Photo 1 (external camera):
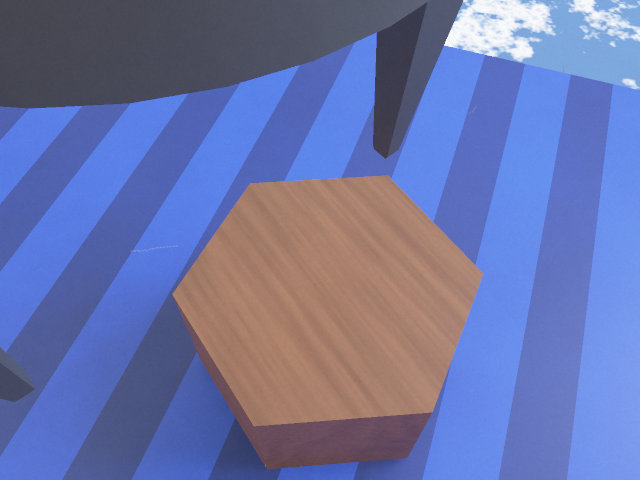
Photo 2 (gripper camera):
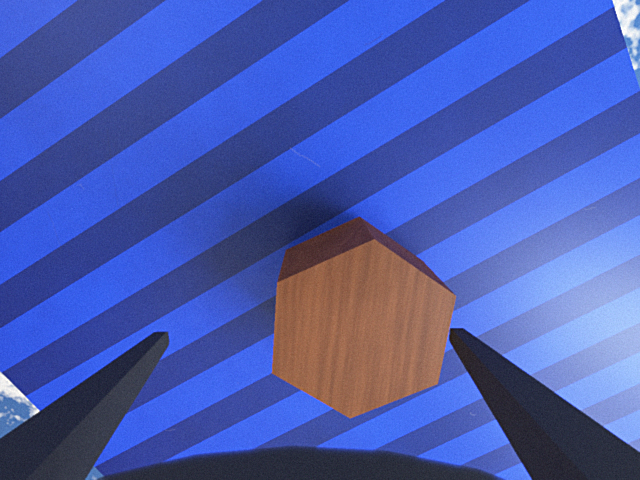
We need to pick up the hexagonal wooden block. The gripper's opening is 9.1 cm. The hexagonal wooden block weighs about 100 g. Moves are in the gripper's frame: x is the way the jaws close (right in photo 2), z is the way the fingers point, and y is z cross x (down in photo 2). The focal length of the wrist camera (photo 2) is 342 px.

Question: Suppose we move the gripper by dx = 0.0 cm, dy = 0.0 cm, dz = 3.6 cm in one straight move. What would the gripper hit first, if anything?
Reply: The hexagonal wooden block

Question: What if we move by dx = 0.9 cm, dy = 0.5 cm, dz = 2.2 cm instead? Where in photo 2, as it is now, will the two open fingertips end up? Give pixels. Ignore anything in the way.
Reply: (216, 317) and (448, 315)

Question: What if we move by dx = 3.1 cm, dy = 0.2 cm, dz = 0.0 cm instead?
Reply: (265, 341) and (542, 338)

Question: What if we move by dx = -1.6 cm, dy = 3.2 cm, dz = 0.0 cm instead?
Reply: (132, 419) and (394, 415)

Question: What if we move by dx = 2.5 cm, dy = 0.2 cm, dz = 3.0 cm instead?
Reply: (259, 300) and (480, 298)

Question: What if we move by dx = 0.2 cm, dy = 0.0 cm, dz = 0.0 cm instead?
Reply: (174, 337) and (454, 333)

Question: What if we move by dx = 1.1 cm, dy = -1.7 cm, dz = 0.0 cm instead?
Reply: (198, 288) and (489, 285)

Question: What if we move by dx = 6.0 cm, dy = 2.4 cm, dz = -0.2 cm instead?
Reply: (352, 402) and (617, 398)
